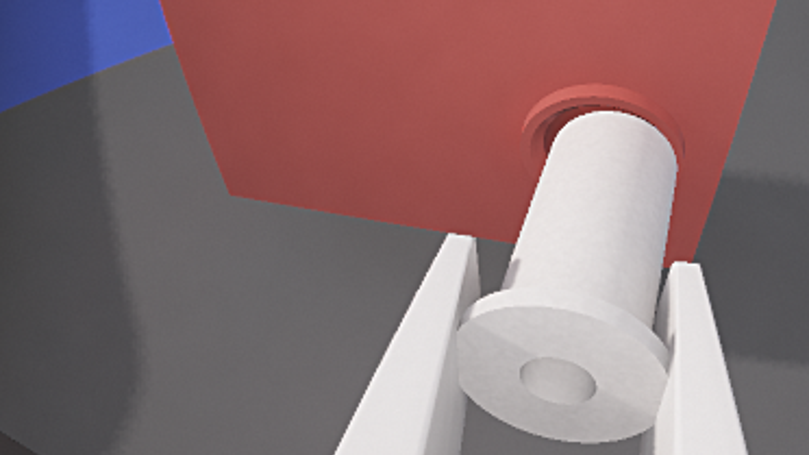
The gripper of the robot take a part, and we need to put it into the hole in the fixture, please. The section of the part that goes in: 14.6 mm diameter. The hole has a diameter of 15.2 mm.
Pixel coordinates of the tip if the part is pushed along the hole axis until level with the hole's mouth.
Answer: (619, 126)

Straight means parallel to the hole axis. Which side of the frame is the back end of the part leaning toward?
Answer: Left

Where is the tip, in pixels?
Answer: (613, 164)

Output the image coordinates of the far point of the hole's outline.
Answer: (595, 196)

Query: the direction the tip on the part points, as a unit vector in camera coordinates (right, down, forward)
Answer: [0.17, -0.65, 0.74]

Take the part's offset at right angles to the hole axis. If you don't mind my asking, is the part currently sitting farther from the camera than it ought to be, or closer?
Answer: closer

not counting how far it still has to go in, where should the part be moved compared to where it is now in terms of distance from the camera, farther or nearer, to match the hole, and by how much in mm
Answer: farther, 6 mm

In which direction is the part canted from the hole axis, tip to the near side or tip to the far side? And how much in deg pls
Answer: 9° to the far side

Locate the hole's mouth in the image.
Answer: (601, 157)

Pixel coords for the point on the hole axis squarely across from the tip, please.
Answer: (595, 195)

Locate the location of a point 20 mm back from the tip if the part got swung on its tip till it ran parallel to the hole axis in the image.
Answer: (591, 313)

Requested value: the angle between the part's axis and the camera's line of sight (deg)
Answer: 39
